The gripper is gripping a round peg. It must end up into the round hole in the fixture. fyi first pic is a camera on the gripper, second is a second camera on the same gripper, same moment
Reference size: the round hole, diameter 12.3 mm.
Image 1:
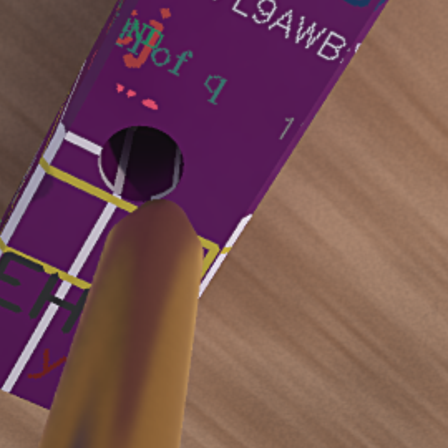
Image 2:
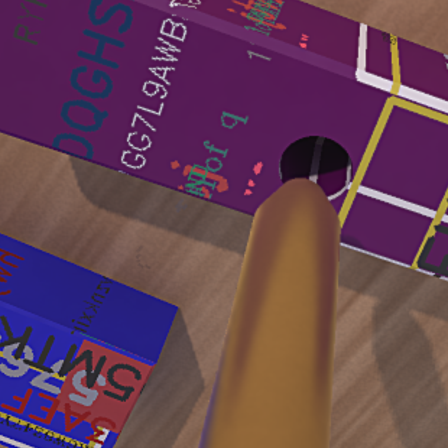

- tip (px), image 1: (160, 222)
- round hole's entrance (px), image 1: (141, 164)
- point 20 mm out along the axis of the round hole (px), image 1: (127, 240)
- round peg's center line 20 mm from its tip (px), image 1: (137, 325)
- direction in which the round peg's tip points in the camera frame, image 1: [0.06, -0.33, 0.94]
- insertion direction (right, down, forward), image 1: [0.00, -0.32, 0.95]
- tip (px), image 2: (301, 198)
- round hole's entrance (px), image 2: (315, 169)
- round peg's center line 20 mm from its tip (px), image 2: (287, 292)
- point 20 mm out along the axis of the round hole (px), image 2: (304, 235)
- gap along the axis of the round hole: 16 mm
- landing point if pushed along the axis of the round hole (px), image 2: (310, 149)
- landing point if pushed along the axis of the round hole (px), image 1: (167, 162)
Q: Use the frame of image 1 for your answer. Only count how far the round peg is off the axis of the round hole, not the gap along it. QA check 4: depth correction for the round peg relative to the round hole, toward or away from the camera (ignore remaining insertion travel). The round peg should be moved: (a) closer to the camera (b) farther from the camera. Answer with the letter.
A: b
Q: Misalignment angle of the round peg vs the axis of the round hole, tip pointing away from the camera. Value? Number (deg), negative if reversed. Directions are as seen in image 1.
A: -1
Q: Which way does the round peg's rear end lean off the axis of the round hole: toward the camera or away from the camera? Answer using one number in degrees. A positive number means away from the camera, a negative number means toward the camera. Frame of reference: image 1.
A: 1
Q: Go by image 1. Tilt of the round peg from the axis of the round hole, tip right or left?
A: right
